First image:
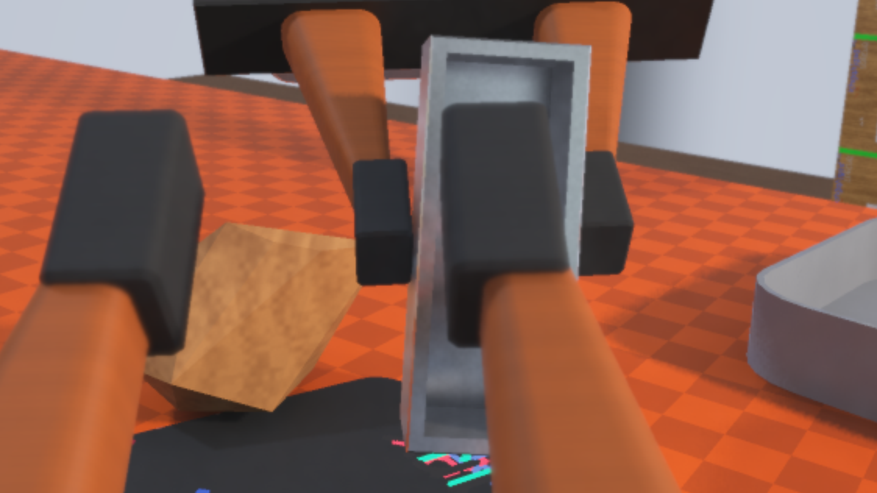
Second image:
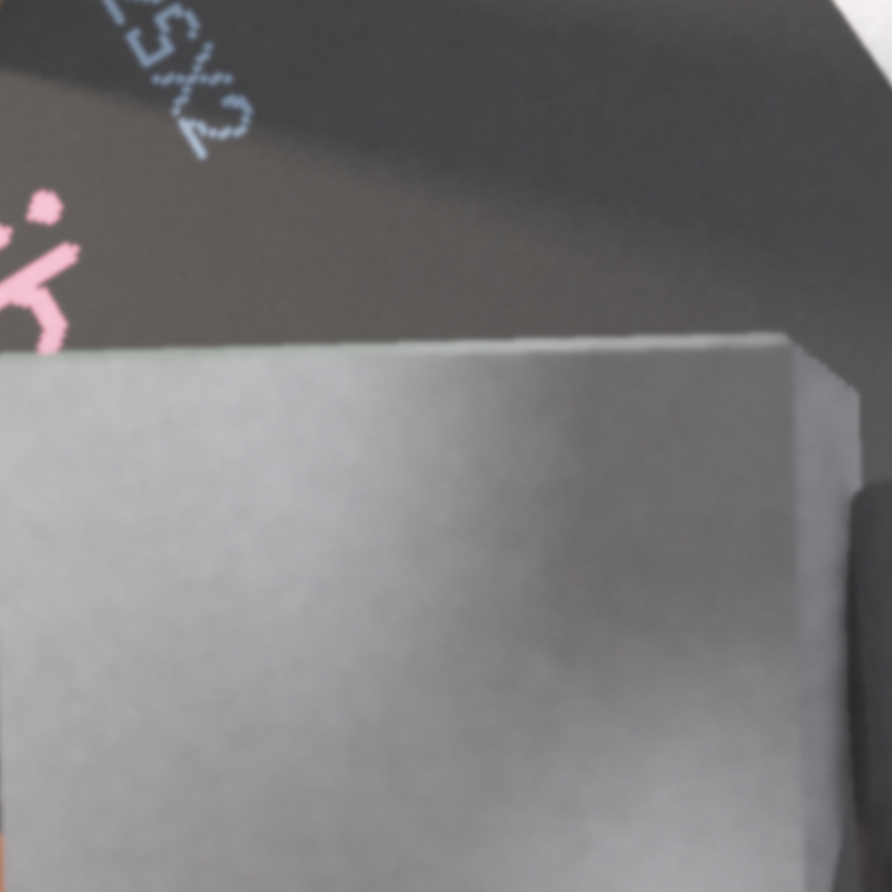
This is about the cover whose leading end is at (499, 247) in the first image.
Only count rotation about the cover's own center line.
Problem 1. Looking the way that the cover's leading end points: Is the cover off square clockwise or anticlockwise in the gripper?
Anticlockwise
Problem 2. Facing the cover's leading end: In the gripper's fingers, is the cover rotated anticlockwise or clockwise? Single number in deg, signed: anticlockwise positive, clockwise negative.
-6
